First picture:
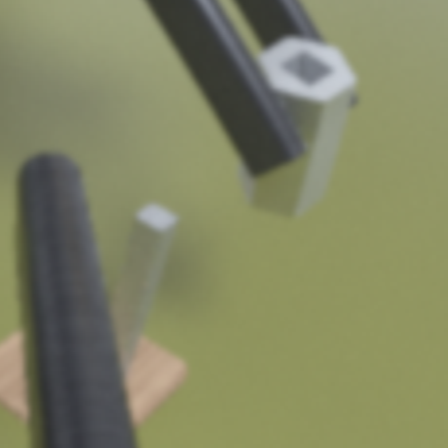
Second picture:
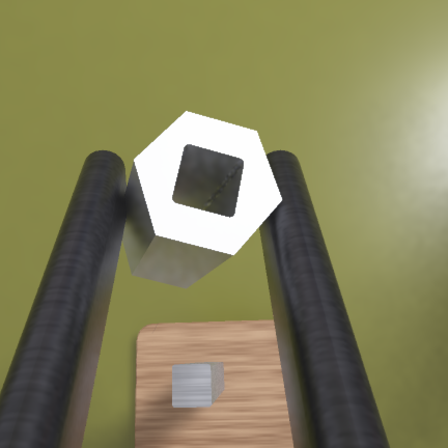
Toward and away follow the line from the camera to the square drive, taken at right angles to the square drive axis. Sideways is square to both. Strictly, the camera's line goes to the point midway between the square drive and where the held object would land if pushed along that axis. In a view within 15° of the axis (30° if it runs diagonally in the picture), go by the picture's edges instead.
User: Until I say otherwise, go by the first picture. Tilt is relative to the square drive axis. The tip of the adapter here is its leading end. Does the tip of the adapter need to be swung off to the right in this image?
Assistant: No.

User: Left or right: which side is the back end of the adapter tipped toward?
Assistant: Left

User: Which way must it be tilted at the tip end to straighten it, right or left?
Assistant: left

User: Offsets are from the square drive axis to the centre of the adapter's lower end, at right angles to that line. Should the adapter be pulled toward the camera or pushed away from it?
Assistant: pushed

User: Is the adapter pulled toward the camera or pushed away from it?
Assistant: pulled

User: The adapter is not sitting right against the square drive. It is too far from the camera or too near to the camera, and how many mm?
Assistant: Too near to the camera, by 9 mm.

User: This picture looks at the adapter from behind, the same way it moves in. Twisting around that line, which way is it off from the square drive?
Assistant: Clockwise.

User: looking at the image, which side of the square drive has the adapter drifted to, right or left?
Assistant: right

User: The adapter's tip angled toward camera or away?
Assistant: away
